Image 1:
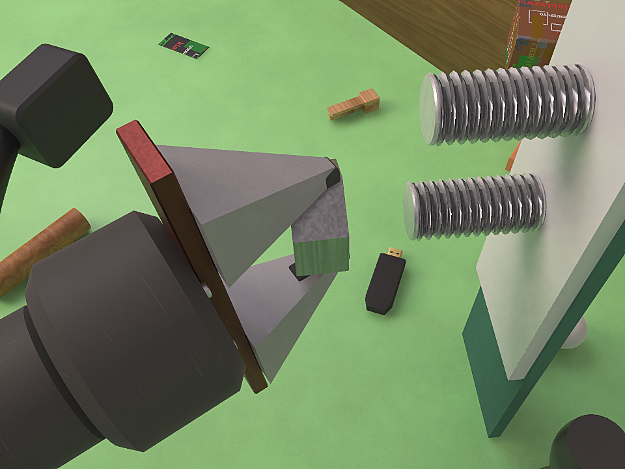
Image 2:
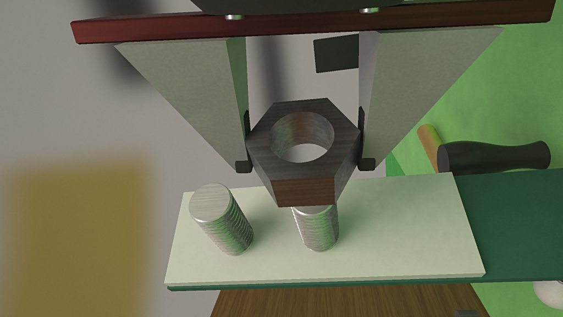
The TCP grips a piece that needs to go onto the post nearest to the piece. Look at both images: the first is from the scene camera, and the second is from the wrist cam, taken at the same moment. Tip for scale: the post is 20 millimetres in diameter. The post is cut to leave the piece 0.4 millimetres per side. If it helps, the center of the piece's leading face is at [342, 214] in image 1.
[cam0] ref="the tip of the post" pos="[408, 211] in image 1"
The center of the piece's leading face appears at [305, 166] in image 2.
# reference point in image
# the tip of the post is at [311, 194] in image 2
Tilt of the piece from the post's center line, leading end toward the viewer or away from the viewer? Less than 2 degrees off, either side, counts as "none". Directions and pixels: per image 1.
none
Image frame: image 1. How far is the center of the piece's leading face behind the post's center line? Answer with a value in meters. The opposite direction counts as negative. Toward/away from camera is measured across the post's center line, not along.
0.0005
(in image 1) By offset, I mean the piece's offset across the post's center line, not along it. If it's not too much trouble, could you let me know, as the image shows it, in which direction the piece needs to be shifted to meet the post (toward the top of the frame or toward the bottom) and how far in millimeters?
Toward the bottom of the frame, 0.7 mm
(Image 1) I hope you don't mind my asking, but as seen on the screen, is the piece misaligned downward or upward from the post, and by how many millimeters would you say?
Upward, 0.7 mm
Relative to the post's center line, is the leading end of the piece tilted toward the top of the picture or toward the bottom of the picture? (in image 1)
Up
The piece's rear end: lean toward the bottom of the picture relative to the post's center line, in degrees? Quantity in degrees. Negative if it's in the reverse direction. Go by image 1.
2
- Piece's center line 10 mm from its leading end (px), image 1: [312, 217]
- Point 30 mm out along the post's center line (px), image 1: [316, 218]
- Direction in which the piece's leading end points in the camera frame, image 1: [0.99, -0.11, 0.03]
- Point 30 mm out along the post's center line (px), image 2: [302, 150]
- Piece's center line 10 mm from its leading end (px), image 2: [302, 149]
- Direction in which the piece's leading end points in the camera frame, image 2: [0.14, 0.59, 0.79]
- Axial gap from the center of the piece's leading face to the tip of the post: 0.0215 m
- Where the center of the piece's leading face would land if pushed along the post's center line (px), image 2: [311, 195]
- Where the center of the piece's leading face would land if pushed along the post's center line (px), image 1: [408, 209]
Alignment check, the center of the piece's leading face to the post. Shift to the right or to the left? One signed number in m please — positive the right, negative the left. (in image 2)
0.0002
